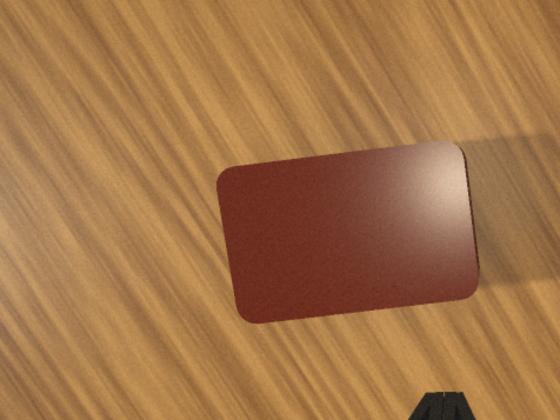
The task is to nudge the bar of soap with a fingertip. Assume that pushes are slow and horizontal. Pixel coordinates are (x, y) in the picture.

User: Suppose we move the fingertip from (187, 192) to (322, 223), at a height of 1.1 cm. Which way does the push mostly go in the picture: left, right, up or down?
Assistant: right

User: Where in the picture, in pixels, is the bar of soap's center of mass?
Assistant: (355, 230)

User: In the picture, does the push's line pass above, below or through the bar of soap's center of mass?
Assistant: Through it

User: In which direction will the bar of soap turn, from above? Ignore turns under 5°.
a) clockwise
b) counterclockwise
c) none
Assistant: c
